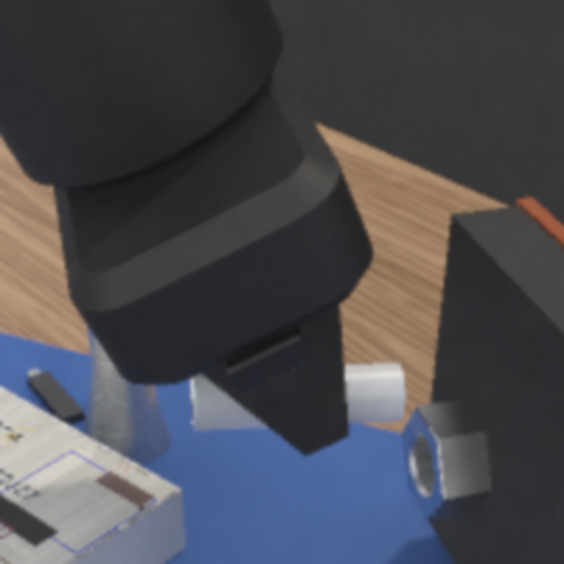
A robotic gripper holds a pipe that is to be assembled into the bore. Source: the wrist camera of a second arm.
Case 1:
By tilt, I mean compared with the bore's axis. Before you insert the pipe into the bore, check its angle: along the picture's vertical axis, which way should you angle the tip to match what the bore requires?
Up
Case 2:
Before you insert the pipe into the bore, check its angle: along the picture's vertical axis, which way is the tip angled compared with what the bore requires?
Down
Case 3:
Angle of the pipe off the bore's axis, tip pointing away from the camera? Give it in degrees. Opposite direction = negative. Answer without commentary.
-6.7
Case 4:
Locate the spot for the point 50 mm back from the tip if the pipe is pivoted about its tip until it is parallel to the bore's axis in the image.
(200, 423)
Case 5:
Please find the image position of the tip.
(398, 392)
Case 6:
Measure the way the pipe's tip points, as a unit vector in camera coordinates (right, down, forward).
[0.99, -0.05, 0.11]
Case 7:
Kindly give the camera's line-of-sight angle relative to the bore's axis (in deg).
69.9°
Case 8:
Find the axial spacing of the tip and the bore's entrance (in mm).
3.2 mm
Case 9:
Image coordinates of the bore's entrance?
(421, 464)
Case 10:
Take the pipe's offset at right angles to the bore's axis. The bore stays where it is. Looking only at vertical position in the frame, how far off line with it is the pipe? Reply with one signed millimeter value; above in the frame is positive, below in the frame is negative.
+18.4 mm
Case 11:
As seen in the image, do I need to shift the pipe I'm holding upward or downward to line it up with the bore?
downward
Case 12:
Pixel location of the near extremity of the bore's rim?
(431, 463)
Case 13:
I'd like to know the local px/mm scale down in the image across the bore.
4.0
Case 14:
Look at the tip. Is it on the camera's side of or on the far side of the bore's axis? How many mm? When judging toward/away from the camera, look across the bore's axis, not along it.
camera's side, 0.6 mm
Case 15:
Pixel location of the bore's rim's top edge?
(416, 435)
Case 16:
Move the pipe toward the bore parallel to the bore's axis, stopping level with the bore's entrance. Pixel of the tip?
(410, 390)
